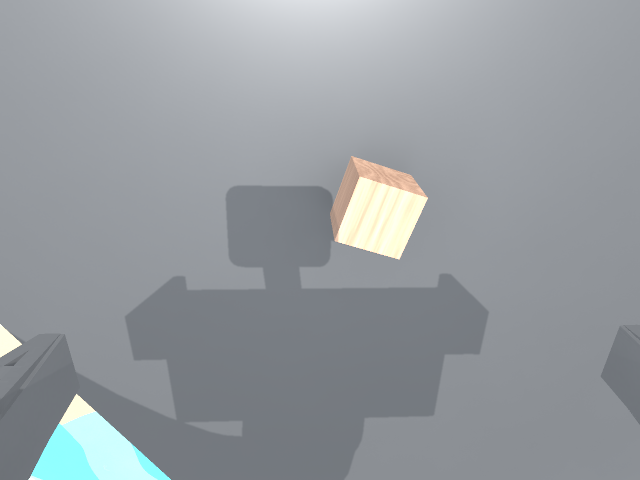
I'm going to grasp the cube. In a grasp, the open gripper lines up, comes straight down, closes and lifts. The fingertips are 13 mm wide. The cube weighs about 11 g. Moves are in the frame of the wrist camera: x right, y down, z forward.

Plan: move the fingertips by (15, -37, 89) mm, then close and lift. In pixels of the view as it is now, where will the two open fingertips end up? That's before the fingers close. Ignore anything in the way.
(236, 204) and (502, 204)

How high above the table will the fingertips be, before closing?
10 mm

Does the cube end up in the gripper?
Yes.

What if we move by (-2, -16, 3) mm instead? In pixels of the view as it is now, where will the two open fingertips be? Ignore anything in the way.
(69, 278) and (590, 273)
